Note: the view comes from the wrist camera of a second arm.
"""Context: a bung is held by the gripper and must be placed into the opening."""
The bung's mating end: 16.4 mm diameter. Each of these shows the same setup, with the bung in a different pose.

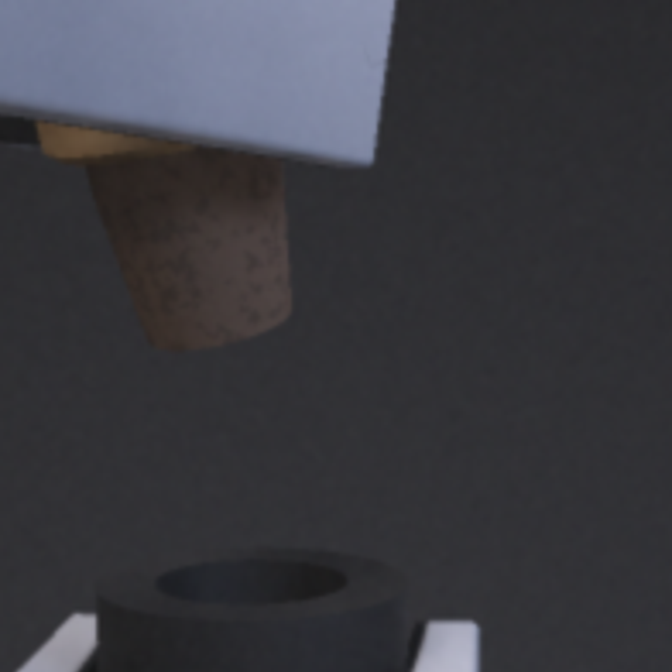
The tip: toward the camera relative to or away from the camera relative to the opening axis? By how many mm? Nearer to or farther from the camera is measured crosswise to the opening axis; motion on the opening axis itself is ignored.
5.0 mm away

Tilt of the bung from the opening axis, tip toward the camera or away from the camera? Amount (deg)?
12 degrees away

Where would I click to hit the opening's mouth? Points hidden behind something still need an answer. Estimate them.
[251, 580]

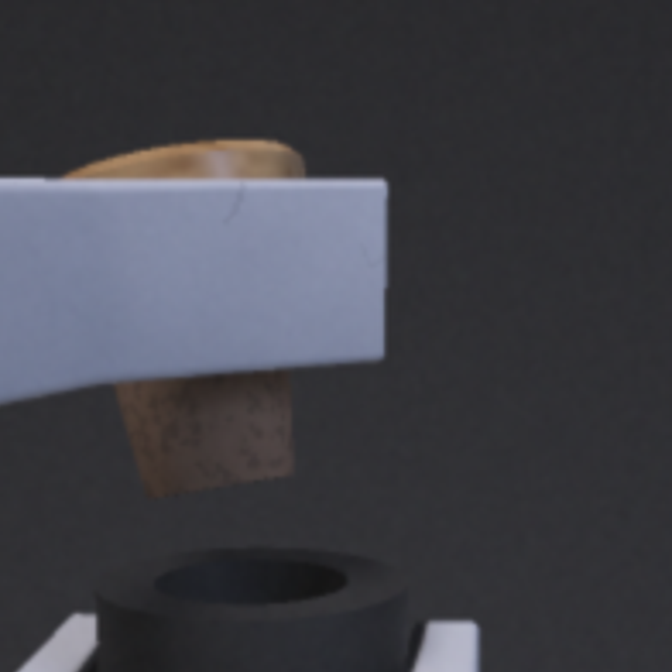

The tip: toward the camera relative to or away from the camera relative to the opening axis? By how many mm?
1.9 mm away

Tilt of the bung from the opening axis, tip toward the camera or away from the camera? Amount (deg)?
10 degrees toward

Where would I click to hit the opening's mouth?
[251, 580]

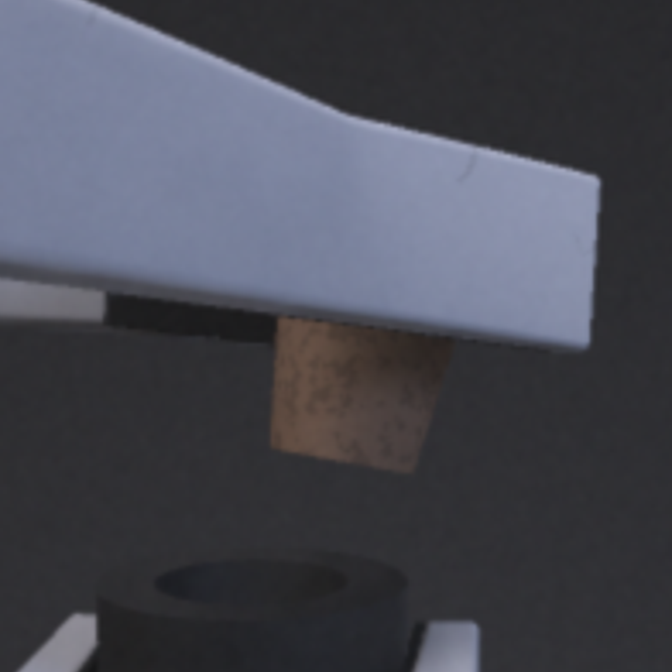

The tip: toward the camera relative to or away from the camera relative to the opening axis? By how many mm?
5.3 mm away

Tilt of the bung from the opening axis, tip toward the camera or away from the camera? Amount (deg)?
9 degrees toward

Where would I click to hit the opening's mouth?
[251, 580]

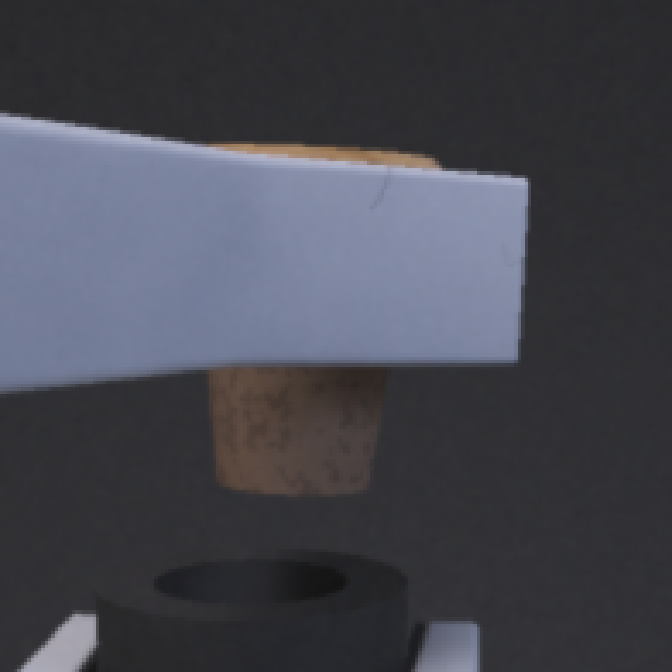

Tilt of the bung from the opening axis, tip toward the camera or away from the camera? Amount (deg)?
2 degrees toward

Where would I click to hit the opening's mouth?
[251, 580]
